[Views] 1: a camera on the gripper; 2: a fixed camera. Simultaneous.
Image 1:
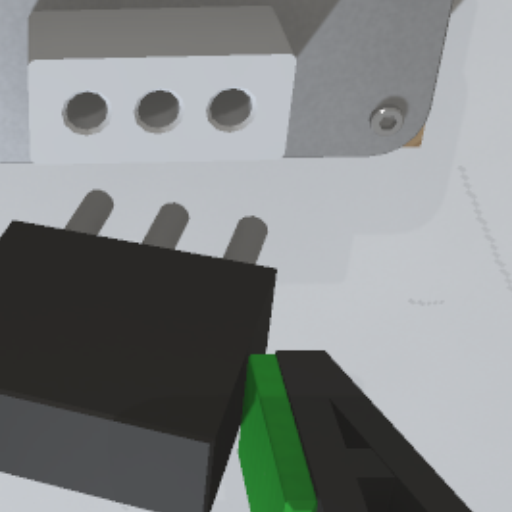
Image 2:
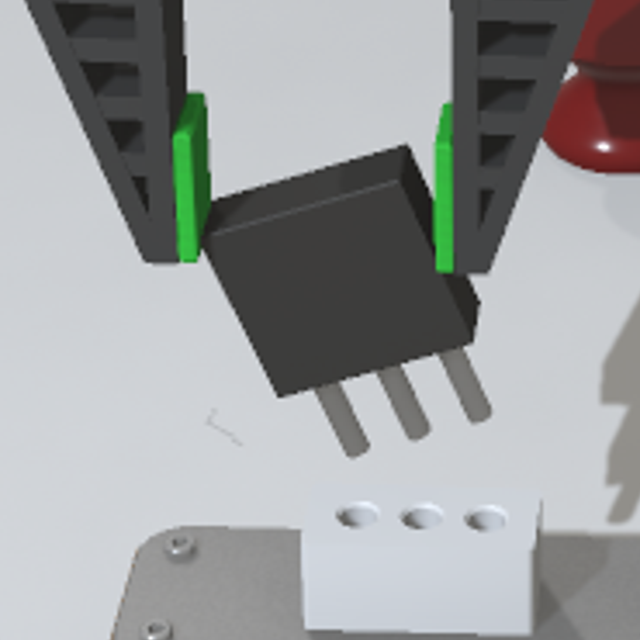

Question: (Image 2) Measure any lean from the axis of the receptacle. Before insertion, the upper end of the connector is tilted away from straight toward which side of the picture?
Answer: Left

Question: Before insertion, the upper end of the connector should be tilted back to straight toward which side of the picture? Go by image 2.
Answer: Right

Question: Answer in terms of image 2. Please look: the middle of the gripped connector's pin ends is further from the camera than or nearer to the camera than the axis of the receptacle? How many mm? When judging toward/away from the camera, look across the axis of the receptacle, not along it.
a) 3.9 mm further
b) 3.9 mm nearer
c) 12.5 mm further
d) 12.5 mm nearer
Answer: b

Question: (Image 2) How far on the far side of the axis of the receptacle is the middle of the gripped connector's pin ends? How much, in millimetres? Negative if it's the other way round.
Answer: -3.9

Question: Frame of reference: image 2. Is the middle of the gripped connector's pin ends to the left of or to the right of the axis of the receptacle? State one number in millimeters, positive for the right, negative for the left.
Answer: -0.2
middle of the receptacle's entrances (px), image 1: [159, 111]
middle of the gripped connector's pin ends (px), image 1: [174, 215]
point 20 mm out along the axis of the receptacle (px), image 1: [178, 206]
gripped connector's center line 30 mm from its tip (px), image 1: [78, 397]
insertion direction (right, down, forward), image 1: [0.01, -0.60, 0.80]
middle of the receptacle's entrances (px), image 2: [422, 516]
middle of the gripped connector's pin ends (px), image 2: [419, 432]
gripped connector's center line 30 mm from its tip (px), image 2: [324, 233]
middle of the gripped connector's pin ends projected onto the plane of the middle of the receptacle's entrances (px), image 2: [421, 534]
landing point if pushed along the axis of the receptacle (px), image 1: [160, 142]

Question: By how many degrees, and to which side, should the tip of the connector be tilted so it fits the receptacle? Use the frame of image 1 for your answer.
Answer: 20° to the left

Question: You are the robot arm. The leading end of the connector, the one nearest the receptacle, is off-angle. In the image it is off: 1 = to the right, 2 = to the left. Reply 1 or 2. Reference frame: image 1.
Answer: 1

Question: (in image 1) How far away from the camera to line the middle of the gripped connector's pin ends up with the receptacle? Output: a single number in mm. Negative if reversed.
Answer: -3.9

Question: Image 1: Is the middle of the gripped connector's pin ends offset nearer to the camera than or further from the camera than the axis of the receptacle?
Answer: further
